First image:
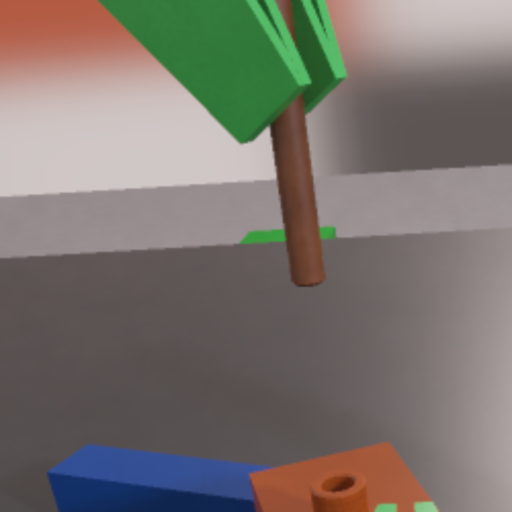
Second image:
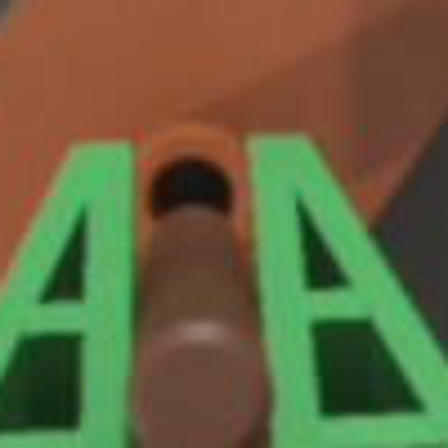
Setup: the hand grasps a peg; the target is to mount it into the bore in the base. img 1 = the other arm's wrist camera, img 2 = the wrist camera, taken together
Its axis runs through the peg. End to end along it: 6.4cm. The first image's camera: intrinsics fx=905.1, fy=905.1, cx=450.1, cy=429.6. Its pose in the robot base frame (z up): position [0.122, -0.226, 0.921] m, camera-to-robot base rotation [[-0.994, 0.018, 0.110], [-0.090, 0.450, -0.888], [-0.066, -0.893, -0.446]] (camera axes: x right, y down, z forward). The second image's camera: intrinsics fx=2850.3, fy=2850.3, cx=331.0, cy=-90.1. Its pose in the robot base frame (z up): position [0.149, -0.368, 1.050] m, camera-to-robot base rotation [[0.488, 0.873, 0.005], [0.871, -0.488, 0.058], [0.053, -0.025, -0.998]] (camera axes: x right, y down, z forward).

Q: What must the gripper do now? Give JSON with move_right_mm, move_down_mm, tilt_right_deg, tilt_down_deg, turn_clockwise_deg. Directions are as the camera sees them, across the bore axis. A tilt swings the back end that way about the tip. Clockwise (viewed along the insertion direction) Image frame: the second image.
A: {"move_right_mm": 0.1, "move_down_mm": -0.2, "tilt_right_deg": 0, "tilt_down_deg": 0, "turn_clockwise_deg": 0}
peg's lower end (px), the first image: (309,283)
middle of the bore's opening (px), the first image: (337,482)
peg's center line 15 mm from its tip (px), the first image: (297,196)
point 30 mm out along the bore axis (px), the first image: (317,336)
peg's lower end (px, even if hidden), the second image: (193,254)
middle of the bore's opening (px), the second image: (191,200)
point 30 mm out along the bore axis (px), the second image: (193,236)
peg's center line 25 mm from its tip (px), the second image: (195,296)
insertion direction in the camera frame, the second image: [-0.05, 0.02, 1.00]
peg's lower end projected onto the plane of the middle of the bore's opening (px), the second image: (190,203)
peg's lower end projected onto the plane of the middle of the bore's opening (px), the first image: (336,481)
